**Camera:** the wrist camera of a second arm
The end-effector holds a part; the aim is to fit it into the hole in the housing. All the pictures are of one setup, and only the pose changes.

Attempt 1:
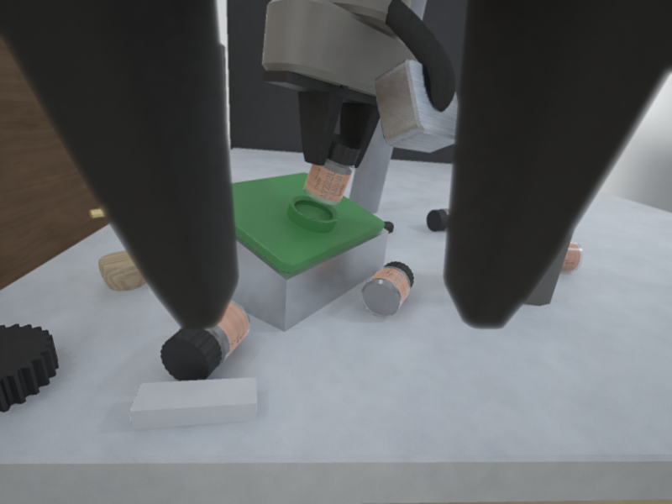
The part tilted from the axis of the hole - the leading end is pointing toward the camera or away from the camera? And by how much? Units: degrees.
Toward, 2°

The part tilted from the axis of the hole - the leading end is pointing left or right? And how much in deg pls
Left, 2°

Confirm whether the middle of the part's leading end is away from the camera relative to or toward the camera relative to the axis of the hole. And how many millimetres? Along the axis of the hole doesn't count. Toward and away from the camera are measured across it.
Toward, 2.2 mm

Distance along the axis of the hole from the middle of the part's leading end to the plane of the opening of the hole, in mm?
11.2 mm

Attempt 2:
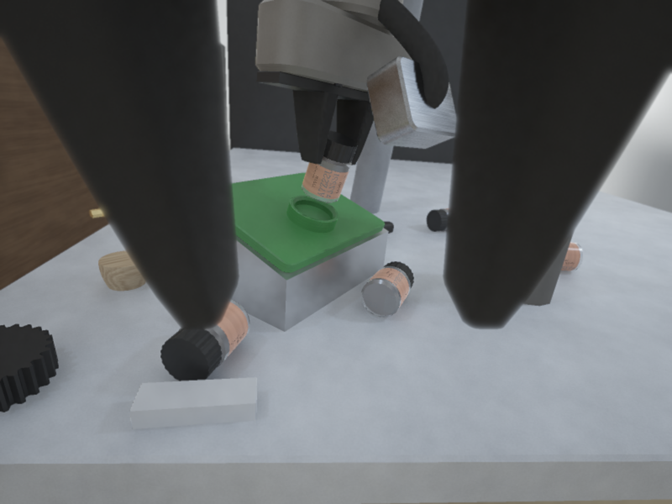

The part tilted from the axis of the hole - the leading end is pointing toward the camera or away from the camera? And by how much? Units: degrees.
0°

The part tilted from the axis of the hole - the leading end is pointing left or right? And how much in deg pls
0°

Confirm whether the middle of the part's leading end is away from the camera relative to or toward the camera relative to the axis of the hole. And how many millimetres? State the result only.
0.0 mm

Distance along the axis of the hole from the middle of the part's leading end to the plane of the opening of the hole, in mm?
11.5 mm

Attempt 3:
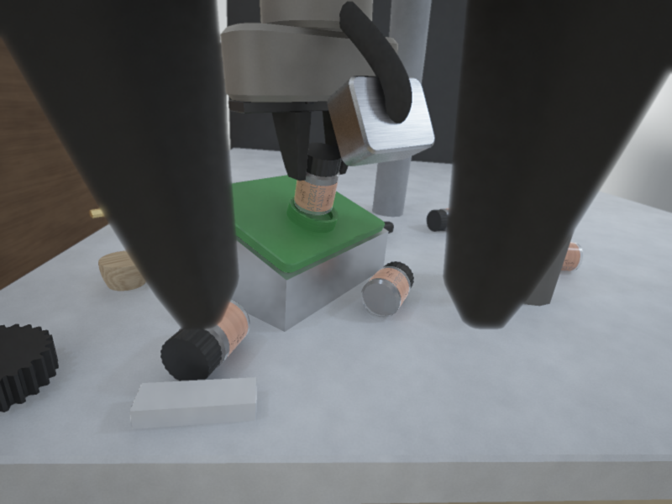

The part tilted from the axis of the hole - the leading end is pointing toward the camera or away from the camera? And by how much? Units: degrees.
Away, 7°

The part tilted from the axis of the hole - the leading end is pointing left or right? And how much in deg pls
Right, 7°

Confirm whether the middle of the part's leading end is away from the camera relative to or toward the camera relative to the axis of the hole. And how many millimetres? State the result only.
Toward, 3.2 mm

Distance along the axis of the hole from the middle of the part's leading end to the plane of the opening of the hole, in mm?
2.3 mm

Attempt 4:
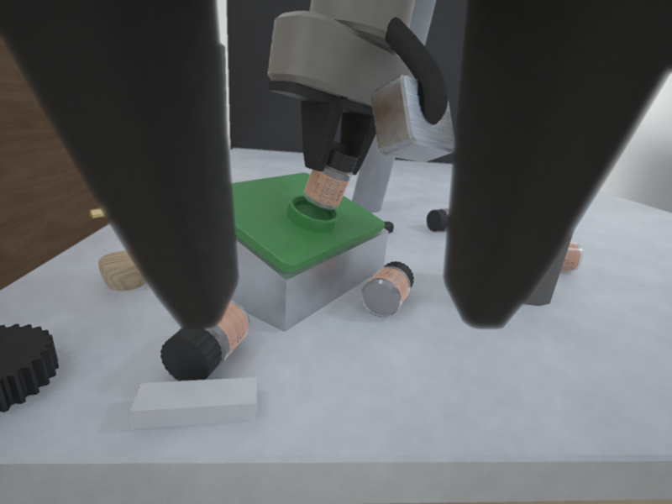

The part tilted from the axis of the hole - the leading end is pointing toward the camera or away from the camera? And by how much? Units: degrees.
Toward, 2°

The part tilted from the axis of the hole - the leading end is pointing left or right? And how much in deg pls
Left, 3°

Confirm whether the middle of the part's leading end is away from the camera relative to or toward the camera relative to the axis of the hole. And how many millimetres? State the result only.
Away, 7.3 mm

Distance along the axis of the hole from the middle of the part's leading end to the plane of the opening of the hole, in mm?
3.3 mm

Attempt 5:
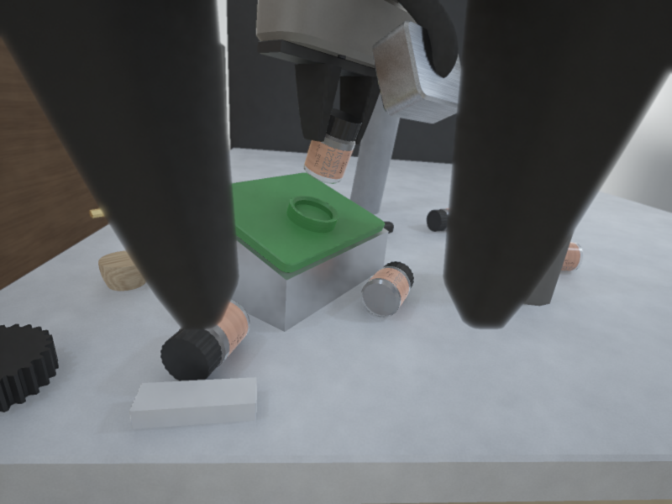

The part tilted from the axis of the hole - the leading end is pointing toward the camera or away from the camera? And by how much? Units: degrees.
0°

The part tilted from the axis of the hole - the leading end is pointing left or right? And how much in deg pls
0°

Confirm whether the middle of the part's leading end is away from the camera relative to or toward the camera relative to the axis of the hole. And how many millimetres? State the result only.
Toward, 1.0 mm

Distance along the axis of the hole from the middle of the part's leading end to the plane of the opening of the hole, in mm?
26.6 mm
